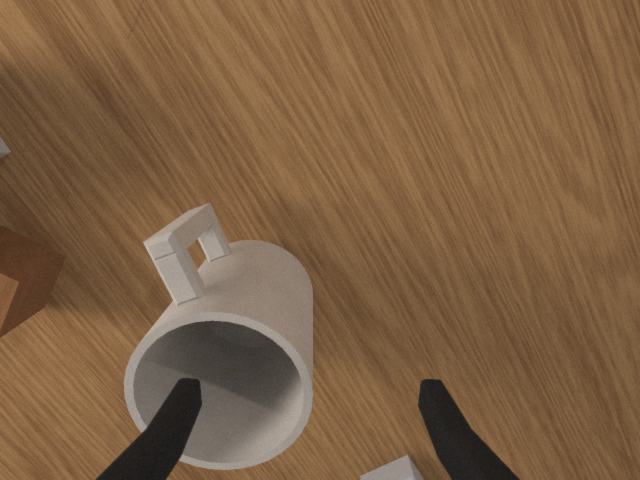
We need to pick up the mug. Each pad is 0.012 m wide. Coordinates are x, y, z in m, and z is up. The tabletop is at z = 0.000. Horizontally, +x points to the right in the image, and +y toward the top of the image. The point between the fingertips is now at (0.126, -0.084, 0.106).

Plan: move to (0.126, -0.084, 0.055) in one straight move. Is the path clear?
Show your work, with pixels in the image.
Path of the gripper's tip: (310, 393) to (311, 319)
Height above the table: 0.106 m to 0.055 m
Nothing is in the way.
Answer: Yes

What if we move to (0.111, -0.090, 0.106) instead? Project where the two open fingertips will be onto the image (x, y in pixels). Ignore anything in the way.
(158, 408) and (374, 409)

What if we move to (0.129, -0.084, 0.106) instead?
(210, 393) and (428, 394)
